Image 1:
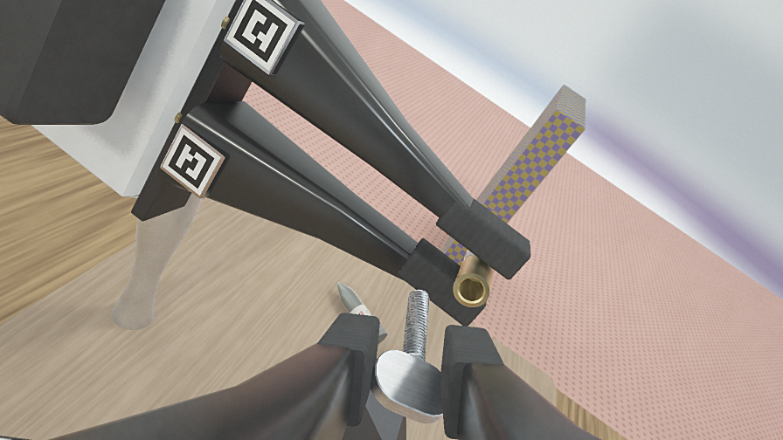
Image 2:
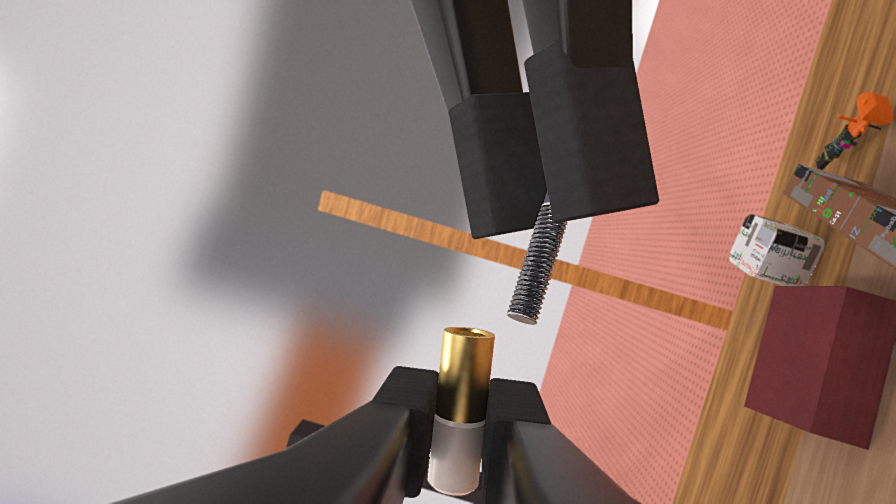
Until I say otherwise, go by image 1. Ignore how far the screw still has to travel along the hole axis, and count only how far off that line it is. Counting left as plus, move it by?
-12.8 mm
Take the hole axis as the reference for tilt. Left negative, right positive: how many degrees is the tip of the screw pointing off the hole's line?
-14°
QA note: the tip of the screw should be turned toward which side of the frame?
Right
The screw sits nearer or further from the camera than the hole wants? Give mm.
Further, 5.8 mm.
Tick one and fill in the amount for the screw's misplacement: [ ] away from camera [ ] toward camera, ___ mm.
Away from camera, 5.8 mm
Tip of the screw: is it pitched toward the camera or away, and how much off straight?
Toward, 17°
